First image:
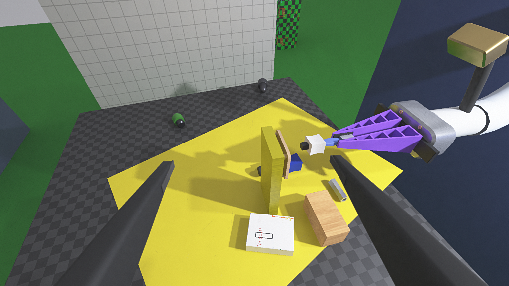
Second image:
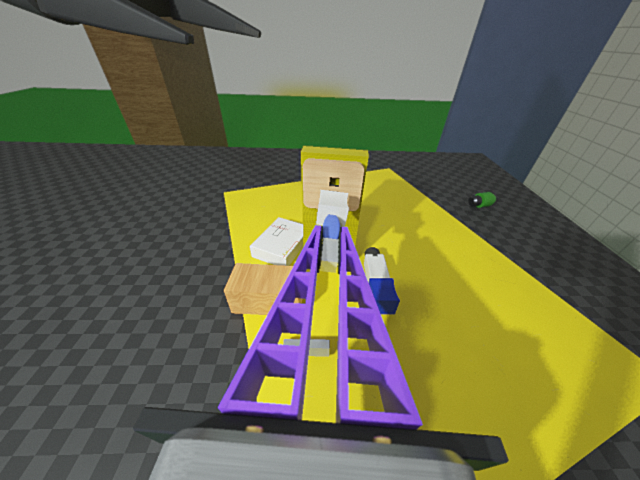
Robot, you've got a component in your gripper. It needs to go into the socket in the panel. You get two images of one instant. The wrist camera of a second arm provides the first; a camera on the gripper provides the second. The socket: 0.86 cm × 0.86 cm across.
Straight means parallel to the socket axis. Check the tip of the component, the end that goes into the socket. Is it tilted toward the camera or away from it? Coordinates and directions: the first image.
Toward the camera

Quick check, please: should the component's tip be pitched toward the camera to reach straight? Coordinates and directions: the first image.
No

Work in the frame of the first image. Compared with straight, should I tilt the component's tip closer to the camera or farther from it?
Farther from the camera.

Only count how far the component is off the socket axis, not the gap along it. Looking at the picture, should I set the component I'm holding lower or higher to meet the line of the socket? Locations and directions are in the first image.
lower

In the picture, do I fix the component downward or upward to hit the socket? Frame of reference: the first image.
Fix it downward in the picture.
